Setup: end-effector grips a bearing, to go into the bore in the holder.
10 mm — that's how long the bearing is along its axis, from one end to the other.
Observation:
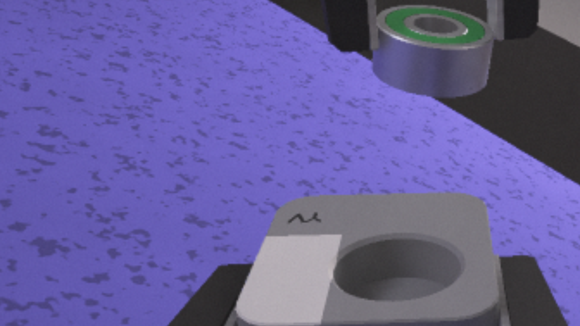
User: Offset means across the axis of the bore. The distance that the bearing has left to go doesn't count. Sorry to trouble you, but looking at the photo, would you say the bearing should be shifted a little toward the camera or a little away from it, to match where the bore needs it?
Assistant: toward
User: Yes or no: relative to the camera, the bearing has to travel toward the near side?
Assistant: Yes
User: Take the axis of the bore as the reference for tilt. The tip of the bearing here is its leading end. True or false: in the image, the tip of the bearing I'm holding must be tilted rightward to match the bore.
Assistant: True
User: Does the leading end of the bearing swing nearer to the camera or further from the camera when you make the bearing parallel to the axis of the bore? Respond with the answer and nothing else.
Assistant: Nearer
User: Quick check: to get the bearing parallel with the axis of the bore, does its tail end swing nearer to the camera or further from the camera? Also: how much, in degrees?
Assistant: 8 degrees further
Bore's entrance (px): [397, 264]
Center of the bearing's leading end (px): [429, 72]
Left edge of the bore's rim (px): [333, 267]
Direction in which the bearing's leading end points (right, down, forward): [-0.15, 0.85, 0.50]
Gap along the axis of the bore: 30.6 mm
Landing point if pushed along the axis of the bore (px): [434, 208]
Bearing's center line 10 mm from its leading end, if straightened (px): [428, 23]
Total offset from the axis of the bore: 24.9 mm
